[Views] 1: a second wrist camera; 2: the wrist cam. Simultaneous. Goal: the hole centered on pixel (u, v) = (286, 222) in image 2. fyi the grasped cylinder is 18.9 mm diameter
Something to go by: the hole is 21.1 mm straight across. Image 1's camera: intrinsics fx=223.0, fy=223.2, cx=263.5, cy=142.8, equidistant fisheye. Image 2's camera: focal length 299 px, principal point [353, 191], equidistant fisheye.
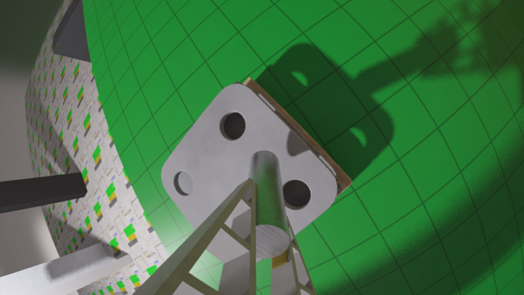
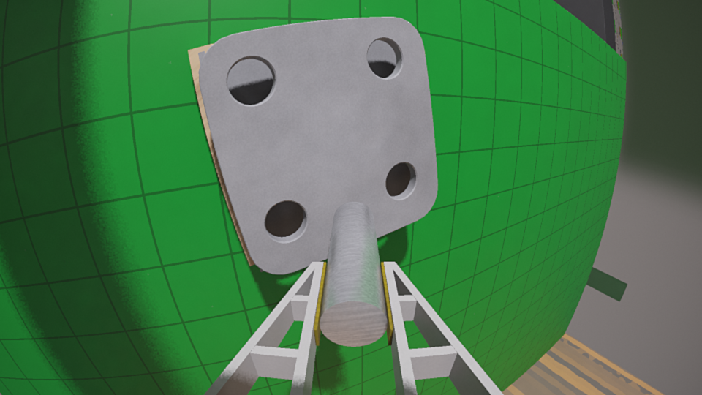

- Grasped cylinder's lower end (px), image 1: [264, 164]
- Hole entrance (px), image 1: [295, 194]
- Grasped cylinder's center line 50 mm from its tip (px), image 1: [264, 215]
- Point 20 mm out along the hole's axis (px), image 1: [289, 202]
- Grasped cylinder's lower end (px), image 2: [353, 220]
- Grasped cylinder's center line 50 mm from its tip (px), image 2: [353, 289]
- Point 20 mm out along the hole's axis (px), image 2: [298, 239]
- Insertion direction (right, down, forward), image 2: [-0.45, -0.27, 0.85]
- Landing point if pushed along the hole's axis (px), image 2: [340, 209]
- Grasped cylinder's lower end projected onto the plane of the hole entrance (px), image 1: [271, 161]
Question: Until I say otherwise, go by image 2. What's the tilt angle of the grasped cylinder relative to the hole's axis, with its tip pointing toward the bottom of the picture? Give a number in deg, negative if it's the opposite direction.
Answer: -3.3
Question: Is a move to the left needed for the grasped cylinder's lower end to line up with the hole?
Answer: Yes
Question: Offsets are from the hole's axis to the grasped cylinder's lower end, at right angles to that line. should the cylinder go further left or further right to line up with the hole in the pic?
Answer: further left
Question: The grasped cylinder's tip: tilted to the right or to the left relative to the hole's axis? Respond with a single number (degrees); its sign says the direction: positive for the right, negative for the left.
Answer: 26.6
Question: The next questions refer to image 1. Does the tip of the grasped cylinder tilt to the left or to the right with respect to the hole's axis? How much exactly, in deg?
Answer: Left, 17.4°
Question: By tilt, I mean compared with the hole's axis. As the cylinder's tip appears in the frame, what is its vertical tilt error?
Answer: Tip tilted up
